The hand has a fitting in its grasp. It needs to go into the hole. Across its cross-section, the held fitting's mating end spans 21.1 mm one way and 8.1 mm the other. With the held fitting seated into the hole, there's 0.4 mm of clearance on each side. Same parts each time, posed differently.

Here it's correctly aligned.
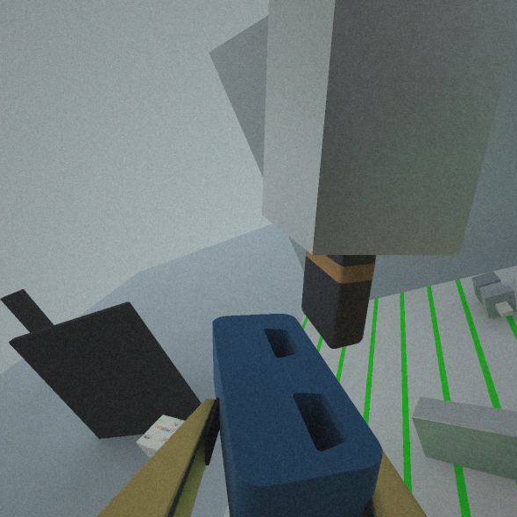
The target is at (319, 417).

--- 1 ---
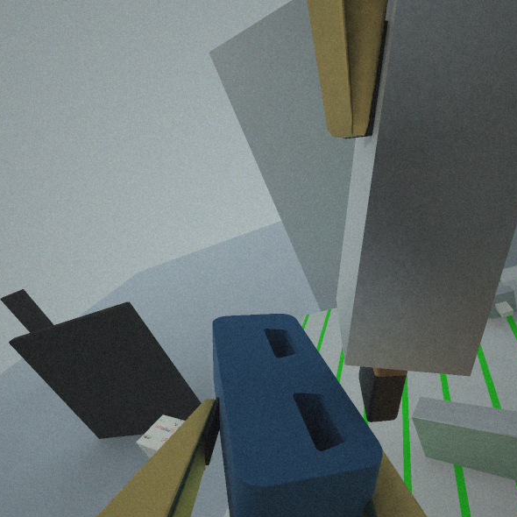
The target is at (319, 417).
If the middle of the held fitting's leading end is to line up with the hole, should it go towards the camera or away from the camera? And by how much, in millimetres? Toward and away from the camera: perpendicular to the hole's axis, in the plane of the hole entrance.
Towards, 12.4 mm

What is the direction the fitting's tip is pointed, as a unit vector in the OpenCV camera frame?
[-0.07, 0.92, 0.38]

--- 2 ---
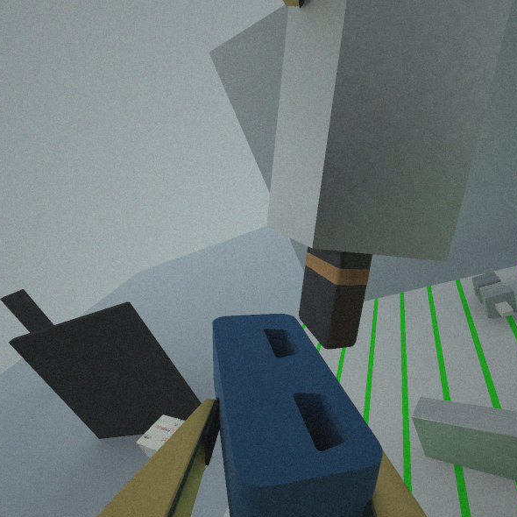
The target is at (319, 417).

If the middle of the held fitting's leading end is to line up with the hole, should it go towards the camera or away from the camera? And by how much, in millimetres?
Towards, 2.4 mm

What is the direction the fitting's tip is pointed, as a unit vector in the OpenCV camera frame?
[-0.13, 0.95, 0.28]

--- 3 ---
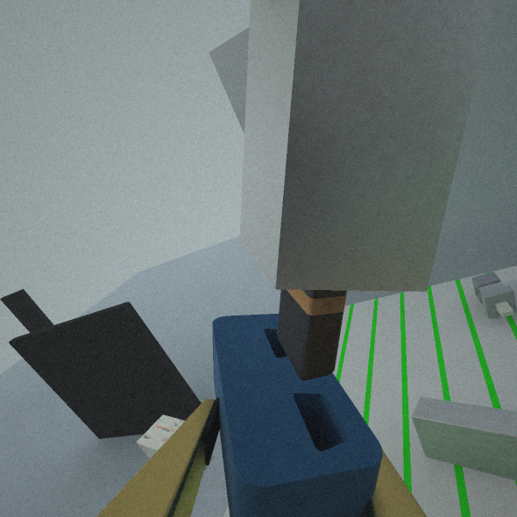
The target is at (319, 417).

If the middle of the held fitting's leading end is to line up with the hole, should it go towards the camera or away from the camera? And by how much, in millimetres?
Away, 3.9 mm

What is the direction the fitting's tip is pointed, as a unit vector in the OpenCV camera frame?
[-0.10, 0.94, 0.34]

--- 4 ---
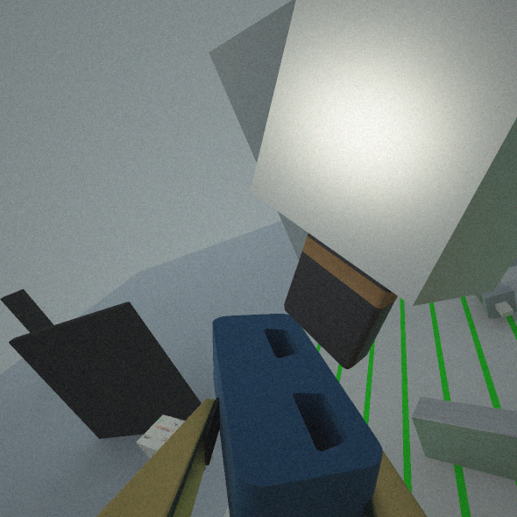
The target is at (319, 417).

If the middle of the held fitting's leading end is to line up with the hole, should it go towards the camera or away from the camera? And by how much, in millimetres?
Away, 6.9 mm

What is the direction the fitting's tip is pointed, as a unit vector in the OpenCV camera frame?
[-0.30, 0.82, 0.48]

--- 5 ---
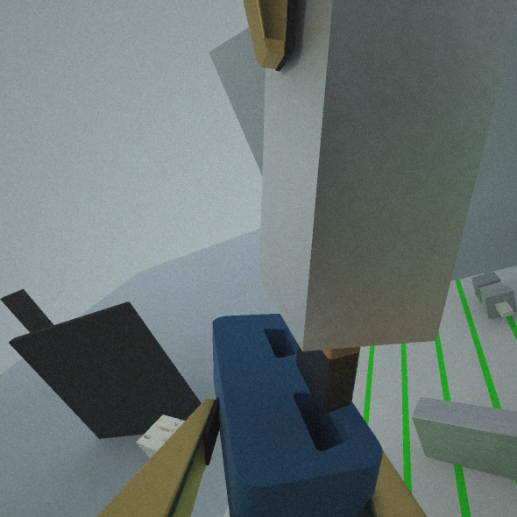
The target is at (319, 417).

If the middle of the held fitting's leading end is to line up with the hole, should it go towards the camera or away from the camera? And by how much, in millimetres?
Towards, 0.2 mm

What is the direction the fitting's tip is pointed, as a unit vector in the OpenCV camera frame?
[-0.07, 0.92, 0.38]

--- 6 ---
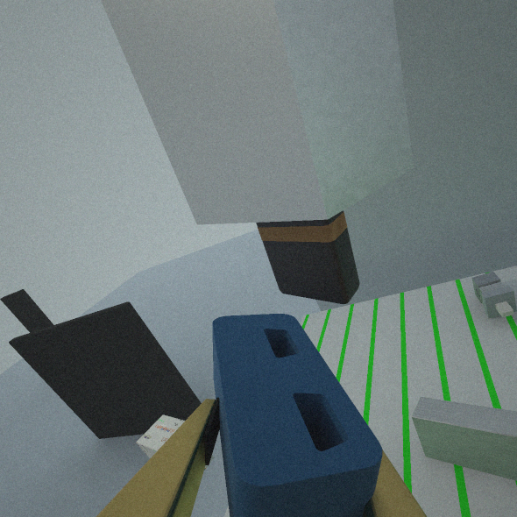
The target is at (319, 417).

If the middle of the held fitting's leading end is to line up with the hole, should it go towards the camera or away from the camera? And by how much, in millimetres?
Towards, 4.5 mm

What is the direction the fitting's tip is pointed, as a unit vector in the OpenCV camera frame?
[0.28, 0.84, 0.46]

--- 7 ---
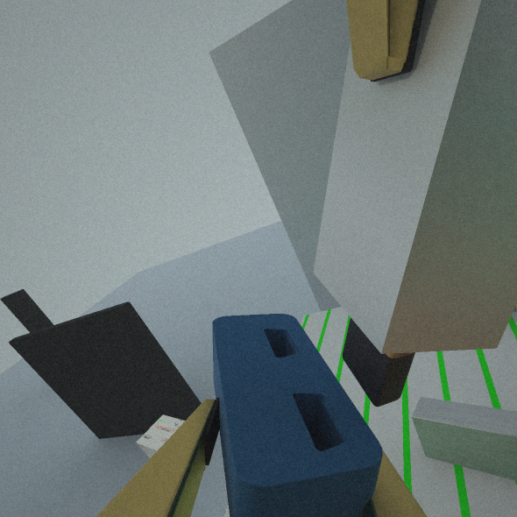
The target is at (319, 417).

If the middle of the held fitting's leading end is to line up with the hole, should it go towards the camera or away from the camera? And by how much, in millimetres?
Towards, 7.4 mm

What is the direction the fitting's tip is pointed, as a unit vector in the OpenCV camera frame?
[-0.13, 0.89, 0.44]
